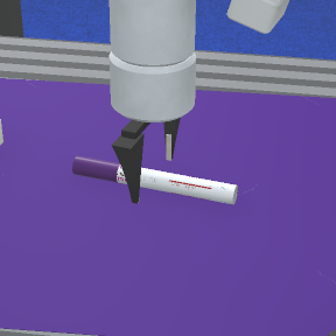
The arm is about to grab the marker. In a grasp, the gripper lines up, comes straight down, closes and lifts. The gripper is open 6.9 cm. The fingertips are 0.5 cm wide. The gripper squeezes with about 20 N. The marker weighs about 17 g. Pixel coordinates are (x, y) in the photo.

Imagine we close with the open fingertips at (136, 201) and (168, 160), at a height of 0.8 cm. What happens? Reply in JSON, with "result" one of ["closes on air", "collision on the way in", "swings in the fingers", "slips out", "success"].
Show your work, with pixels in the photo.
Way in: clear.
The fingers overlap it by 0.8 cm from their tips.
Width at the pads: 1.5 cm
Once gripped, the pads press on it about 5° from head-on.
Weight: about 17 g
Center of mass: (153, 179), 0.0 cm horizontally from the middle of where it's gripped
The pads can hold that.
Answer: {"result": "success"}
